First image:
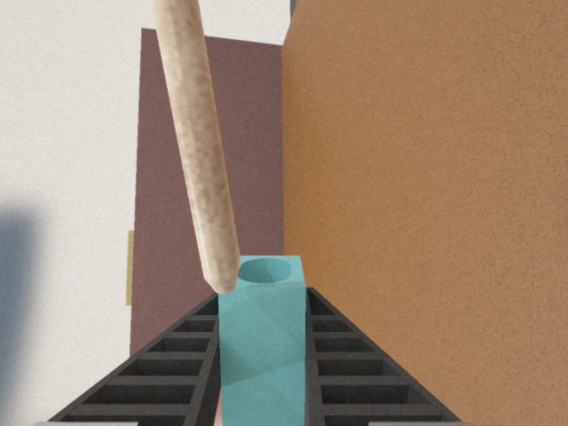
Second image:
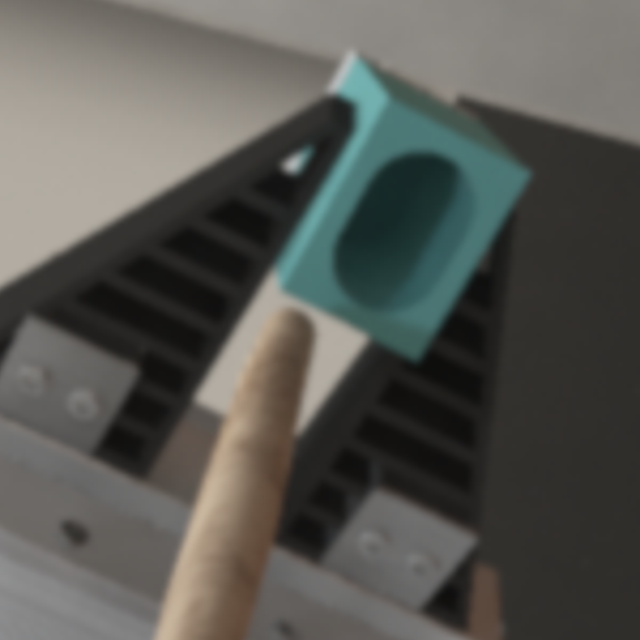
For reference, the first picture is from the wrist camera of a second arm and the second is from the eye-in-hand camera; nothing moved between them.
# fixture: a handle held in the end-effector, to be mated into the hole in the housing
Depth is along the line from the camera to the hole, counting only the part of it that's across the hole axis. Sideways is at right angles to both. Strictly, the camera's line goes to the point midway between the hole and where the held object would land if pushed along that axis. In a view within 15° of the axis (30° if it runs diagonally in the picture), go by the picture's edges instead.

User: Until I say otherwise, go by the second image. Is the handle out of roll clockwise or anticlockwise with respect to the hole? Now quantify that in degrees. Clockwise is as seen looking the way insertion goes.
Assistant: anticlockwise, 4°

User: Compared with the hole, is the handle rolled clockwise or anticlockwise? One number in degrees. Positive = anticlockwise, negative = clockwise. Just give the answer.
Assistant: 4

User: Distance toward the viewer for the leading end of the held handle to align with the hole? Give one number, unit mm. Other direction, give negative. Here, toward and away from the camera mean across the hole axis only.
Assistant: 7.6

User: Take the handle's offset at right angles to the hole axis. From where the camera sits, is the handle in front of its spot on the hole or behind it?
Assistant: behind

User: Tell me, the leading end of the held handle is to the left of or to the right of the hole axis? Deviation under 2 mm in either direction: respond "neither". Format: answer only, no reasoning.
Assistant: left

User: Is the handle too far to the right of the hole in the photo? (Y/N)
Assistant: N

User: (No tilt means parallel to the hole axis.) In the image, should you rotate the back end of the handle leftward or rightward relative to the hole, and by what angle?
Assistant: Rightward, 9°
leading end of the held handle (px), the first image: [226, 284]
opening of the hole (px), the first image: [265, 269]
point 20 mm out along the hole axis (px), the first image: [264, 195]
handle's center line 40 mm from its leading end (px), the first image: [190, 81]
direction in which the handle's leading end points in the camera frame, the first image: [0.12, 0.97, 0.23]
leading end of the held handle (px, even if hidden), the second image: [280, 347]
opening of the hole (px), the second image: [403, 233]
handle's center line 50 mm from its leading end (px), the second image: [232, 521]
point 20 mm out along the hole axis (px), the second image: [427, 277]
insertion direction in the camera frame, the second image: [0.01, -0.38, 0.92]
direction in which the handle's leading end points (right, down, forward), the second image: [0.16, -0.41, 0.90]
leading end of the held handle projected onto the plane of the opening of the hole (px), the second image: [279, 340]
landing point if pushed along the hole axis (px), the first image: [226, 297]
